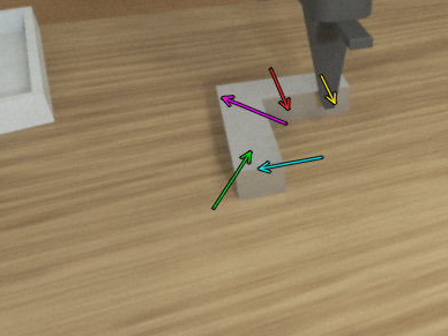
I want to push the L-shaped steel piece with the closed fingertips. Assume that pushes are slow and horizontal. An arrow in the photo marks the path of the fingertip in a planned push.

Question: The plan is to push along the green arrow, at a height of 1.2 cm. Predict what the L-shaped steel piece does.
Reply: It slides, and turns counterclockwise by about 10° (seen from above).
